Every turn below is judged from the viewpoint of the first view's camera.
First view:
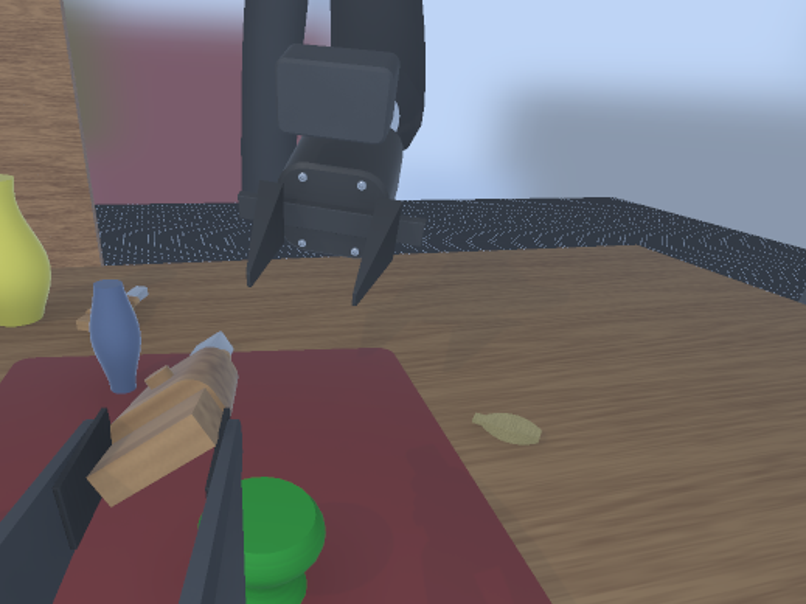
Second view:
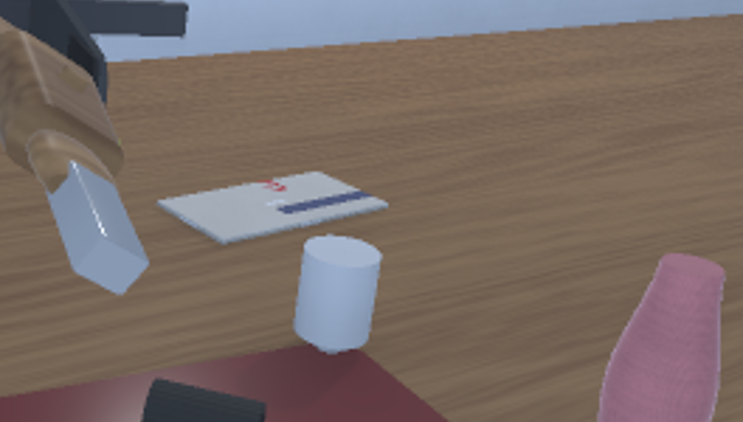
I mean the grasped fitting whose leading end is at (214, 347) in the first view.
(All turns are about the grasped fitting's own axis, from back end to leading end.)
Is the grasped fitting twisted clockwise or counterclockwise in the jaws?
counterclockwise
